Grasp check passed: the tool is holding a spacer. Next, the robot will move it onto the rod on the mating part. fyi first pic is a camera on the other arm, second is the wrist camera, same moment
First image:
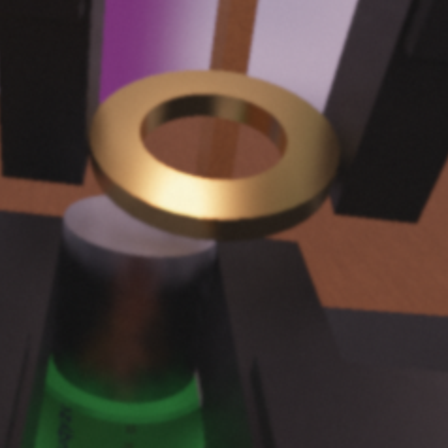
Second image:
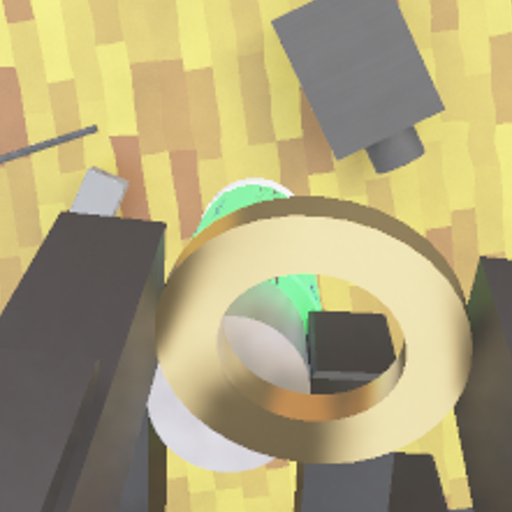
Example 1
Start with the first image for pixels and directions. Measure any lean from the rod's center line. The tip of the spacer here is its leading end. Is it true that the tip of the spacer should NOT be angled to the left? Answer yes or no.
no
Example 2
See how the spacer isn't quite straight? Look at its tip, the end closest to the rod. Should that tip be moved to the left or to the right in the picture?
Left
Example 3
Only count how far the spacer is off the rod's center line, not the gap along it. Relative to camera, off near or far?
Far
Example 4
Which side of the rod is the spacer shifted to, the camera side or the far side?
The far side, 13.1 mm.
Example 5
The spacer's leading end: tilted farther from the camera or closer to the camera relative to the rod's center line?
Farther
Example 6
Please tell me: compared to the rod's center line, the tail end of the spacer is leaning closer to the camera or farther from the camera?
Closer
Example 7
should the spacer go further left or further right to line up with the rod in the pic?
further left
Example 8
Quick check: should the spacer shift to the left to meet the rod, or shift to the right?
It should shift to the left.
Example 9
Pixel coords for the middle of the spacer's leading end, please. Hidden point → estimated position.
(210, 157)
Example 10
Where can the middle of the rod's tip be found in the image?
(141, 222)
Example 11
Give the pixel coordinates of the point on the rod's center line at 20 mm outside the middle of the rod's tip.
(160, 77)
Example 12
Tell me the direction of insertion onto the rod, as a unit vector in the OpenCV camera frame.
[-0.11, 0.95, 0.29]
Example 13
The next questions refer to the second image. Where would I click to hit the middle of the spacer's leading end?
(313, 326)
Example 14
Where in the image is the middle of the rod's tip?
(229, 395)
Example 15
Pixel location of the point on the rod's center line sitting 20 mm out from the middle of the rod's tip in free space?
(217, 470)
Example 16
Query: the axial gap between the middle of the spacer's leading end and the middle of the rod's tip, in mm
6.9
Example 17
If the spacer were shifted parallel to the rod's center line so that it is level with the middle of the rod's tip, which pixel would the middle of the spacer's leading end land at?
(311, 309)
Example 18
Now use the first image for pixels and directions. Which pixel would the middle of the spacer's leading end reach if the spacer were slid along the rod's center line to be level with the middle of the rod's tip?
(203, 199)
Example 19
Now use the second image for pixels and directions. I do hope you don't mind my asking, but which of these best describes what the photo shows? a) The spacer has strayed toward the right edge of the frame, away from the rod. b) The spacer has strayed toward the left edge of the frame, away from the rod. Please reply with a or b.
a
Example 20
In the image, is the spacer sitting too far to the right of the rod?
Yes
